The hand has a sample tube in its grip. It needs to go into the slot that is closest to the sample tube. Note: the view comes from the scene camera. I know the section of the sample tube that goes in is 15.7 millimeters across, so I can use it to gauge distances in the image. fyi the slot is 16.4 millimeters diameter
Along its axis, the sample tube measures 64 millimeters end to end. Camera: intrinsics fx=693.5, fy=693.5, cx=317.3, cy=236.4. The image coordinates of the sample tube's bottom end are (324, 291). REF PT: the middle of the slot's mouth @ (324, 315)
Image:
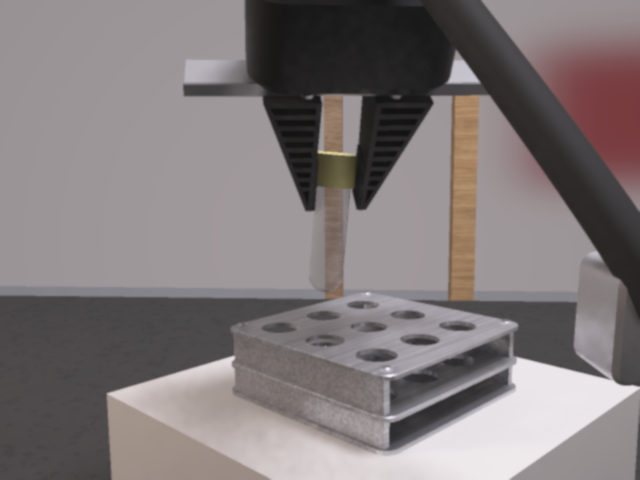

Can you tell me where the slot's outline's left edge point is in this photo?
(306, 315)
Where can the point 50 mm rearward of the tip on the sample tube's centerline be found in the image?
(333, 184)
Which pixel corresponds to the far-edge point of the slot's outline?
(324, 311)
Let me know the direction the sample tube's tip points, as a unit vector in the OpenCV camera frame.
[-0.08, 0.98, 0.17]
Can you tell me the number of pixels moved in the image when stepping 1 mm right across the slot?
2.1
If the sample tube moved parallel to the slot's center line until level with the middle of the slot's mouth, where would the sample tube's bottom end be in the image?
(324, 315)
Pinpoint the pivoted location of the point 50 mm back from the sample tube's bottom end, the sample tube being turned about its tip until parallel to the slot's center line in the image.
(323, 183)
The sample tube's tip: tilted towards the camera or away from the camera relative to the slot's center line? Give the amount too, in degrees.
Away, 1.0°
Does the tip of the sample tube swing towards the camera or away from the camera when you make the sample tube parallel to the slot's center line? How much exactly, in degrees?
Towards, 1.0°
